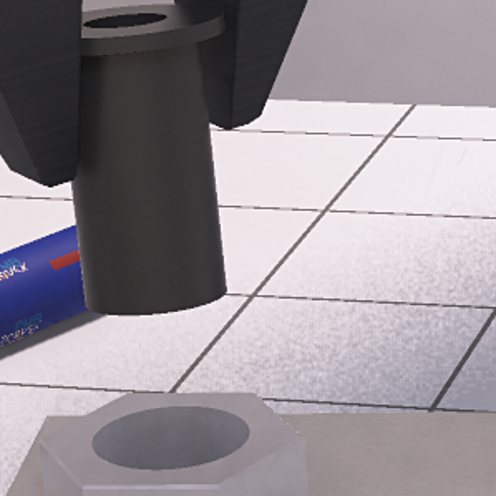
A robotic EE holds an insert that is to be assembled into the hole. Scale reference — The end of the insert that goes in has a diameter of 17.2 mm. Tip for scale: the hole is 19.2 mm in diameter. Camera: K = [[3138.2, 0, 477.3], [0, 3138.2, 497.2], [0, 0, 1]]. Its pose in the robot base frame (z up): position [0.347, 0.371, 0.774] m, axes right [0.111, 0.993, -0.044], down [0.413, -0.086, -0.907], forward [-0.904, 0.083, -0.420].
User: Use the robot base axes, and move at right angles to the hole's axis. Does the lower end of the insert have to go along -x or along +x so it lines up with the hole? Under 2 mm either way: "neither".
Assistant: +x
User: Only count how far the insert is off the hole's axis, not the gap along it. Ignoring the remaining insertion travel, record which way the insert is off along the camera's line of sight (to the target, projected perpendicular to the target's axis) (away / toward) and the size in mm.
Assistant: Away, 5.6 mm
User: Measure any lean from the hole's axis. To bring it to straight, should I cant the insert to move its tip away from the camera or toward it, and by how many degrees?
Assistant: Tip away from the camera, 7°
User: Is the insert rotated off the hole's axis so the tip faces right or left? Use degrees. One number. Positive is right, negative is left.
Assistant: 1
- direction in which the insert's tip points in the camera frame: [0.08, 0.95, 0.30]
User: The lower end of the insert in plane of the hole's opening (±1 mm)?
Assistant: no
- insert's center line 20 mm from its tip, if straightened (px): [141, 139]
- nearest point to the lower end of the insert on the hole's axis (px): [159, 314]
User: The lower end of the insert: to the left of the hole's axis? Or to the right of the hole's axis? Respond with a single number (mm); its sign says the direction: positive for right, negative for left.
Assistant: -0.2
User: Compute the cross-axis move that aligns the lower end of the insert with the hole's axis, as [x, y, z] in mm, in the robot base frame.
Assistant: [5.6, 0.3, 0.0]
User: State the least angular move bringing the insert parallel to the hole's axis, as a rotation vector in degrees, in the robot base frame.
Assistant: [-1, 7, 0]
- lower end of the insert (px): [156, 297]
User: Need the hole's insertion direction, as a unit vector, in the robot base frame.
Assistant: [0.00, 0.00, -1.00]
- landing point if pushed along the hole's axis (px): [167, 419]
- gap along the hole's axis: 16.1 mm
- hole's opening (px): [170, 437]
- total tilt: 7°
